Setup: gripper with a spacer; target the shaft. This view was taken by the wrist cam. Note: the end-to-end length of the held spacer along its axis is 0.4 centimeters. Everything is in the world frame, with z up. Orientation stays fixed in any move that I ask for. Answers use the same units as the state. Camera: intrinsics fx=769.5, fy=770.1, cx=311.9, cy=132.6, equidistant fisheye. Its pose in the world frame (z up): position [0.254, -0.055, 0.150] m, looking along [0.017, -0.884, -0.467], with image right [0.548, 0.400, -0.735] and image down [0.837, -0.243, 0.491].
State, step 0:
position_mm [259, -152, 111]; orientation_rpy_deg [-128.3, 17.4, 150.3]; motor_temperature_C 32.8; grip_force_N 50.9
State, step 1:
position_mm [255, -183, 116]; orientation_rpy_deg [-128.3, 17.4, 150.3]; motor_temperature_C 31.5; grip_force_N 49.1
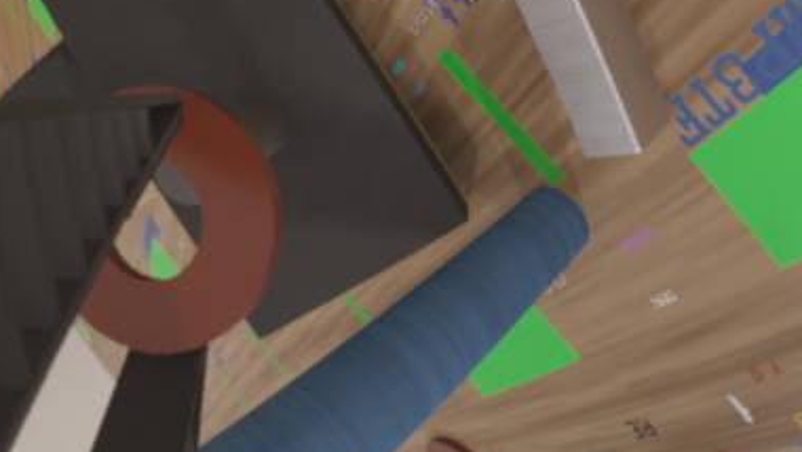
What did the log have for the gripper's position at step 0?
[259, -152, 111]
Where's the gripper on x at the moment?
255
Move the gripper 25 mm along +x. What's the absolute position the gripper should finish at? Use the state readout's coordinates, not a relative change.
[280, -183, 116]
